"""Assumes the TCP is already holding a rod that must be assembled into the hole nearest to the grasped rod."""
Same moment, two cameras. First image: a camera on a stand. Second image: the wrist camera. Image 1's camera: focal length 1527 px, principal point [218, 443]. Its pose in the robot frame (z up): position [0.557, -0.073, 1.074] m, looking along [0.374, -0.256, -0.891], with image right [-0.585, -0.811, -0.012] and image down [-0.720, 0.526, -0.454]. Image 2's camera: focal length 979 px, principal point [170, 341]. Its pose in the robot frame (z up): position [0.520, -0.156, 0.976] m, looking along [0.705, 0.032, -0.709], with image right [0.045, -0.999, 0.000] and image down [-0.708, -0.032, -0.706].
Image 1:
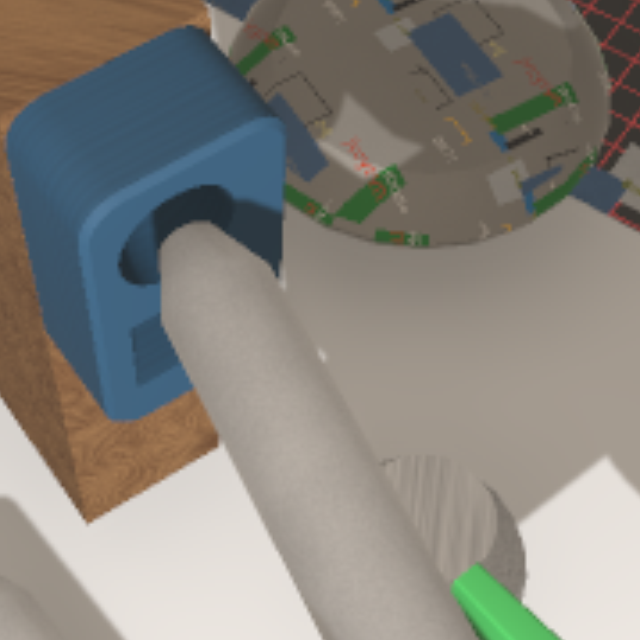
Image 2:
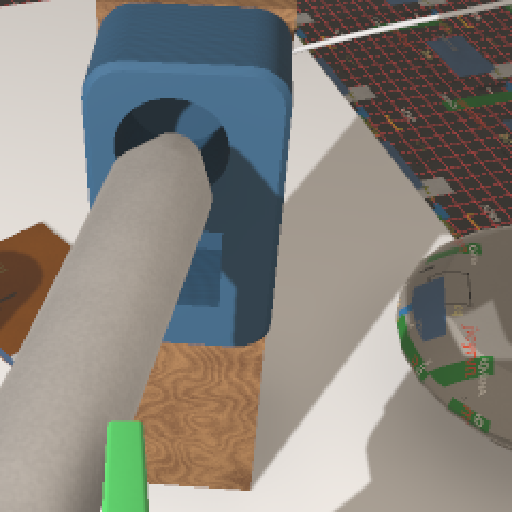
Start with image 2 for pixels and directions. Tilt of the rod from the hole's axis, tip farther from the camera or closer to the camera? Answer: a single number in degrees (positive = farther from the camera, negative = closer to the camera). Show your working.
If it were straight, the rod would be seen about 35° from end-on
It's seen about 37° from end-on
Its back end leans 37 - 35 = 2° farther from the camera, so its tip points closer to the camera
Answer: -2
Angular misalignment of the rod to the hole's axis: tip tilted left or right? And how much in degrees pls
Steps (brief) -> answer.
Tip at [175, 155]
50 mm back along its center line: [97, 335]
If it were straight, that would be at [148, 341]
The difference has a component of 51.4 px left
At about 6.46 px/mm, that's 51.4 / 6.46 = 8.0 mm
Its back end leans asin(8.0 / 50) = 9° that way, so its tip points right
Answer: Right, 9 degrees
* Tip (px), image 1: [188, 242]
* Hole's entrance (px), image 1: [177, 236]
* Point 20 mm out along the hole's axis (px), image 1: [245, 323]
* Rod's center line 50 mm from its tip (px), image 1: [322, 495]
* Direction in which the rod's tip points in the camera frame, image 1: [-0.41, -0.81, 0.42]
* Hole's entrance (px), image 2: [171, 149]
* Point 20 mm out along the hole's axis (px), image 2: [162, 213]
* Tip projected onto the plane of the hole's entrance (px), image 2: [176, 150]
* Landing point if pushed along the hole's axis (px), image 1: [181, 234]
